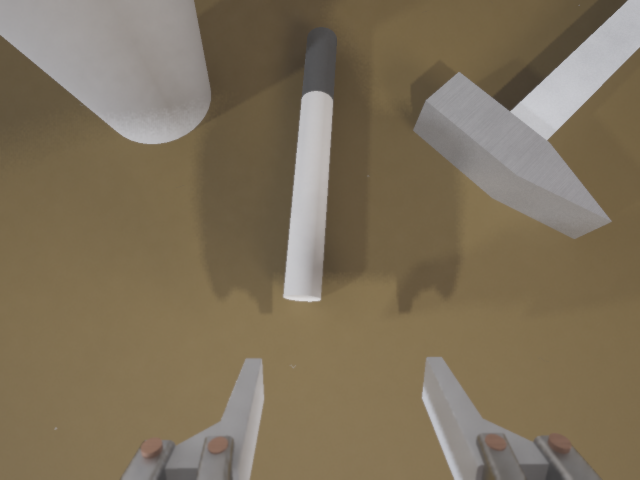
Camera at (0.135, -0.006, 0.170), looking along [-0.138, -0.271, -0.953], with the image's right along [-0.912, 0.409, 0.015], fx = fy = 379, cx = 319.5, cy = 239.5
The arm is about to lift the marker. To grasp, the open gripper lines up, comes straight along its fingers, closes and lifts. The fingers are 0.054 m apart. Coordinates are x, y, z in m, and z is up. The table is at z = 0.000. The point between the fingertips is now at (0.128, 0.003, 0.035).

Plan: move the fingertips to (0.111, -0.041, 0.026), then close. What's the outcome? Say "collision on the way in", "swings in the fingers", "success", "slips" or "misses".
misses
